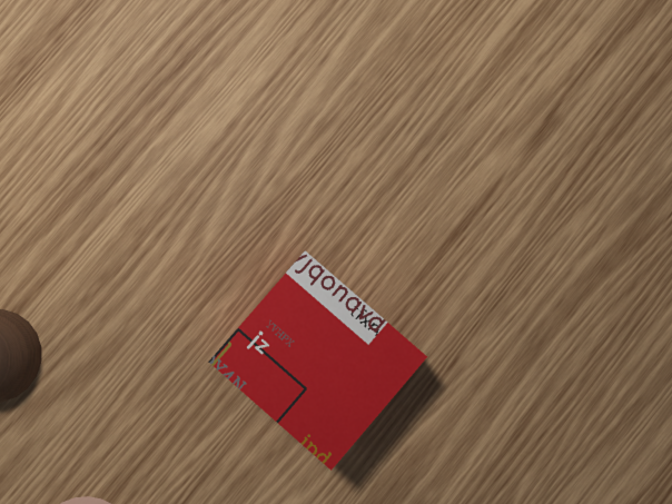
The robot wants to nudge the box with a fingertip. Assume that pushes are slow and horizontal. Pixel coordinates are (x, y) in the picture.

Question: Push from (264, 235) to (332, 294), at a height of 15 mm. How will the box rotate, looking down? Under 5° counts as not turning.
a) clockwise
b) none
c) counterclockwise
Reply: a
